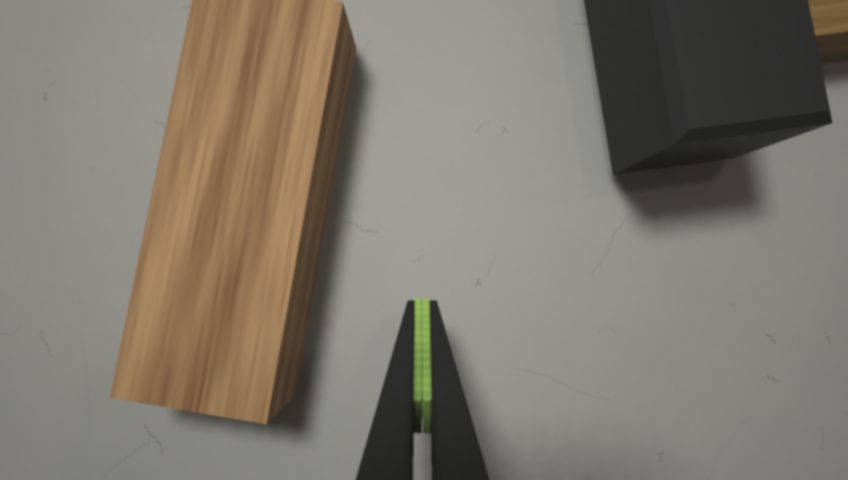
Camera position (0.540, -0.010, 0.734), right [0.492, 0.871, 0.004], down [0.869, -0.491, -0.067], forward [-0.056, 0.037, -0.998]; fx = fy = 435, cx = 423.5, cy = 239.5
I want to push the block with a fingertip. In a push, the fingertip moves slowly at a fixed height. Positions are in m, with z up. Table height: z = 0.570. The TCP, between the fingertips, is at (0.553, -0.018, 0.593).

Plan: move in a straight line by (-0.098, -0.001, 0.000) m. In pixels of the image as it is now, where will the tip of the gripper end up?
(274, 58)

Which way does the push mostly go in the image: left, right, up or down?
up

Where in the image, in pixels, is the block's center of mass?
(248, 201)

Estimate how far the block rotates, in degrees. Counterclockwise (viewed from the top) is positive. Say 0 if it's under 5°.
19

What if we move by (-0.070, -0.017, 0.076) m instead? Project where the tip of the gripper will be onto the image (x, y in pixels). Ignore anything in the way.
(105, 21)
